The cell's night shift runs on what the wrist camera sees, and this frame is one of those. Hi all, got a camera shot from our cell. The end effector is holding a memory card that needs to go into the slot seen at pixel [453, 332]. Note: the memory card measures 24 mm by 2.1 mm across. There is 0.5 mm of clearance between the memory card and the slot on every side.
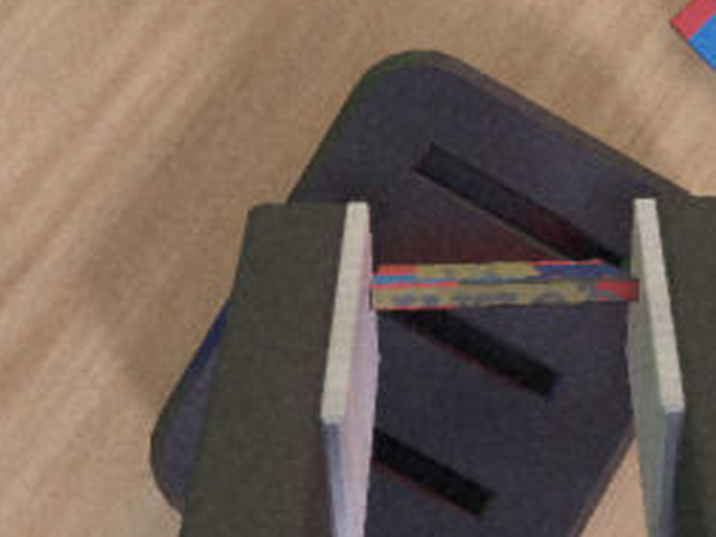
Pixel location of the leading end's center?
[491, 272]

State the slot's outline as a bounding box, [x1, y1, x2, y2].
[346, 263, 559, 400]

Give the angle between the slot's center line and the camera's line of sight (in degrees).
8°

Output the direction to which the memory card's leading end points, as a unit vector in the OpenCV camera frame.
[-0.14, 0.09, 0.99]

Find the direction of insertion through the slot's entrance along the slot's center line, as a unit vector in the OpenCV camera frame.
[-0.12, 0.04, 0.99]

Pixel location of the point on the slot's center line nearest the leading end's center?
[453, 332]

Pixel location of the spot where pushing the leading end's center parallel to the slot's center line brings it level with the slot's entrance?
[491, 272]

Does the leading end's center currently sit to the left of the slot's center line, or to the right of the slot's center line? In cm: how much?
Right, 0.41 cm

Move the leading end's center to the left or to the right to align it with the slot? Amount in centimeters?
Left, 0.41 cm

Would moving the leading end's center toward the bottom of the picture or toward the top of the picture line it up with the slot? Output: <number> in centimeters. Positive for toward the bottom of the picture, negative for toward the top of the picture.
+0.65

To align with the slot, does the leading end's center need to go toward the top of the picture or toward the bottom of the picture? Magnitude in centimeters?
Down, 0.65 cm

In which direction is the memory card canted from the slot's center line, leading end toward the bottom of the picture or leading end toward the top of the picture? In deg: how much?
Down, 2°

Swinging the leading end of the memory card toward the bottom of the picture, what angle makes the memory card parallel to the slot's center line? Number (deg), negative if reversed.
-2

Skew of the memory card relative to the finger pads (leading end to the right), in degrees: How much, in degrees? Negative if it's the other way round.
-3

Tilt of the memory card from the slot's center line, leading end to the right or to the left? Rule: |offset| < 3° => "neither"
neither

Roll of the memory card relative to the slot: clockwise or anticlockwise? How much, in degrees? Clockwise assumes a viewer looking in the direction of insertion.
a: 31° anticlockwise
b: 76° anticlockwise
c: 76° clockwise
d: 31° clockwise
a

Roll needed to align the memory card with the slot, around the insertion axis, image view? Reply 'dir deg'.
cw 31
